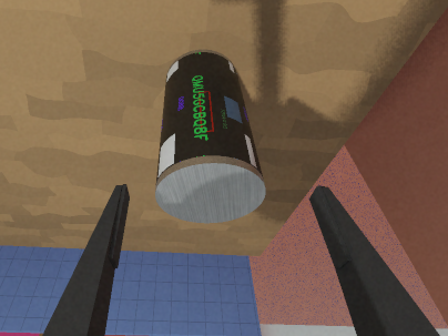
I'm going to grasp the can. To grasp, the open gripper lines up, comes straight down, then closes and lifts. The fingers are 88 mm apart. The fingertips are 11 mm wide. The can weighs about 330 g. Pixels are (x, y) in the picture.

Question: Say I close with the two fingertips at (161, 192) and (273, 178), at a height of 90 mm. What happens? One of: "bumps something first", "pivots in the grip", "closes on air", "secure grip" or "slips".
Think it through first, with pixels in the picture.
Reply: Way in: clear.
The fingers overlap it by 32 mm from their tips.
They meet a corner or a slope.
That's too steep for friction to hold.
Answer: slips
